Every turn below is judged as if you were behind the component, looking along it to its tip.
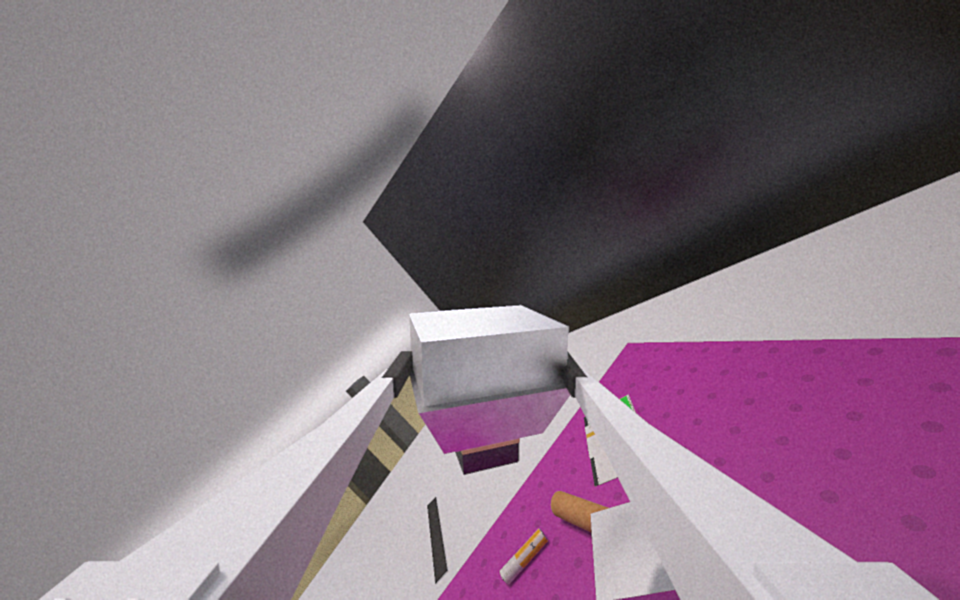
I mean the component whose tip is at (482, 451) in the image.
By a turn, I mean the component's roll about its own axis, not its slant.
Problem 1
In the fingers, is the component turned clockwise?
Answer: no
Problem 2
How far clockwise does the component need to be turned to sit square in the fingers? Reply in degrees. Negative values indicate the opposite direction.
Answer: +18.3
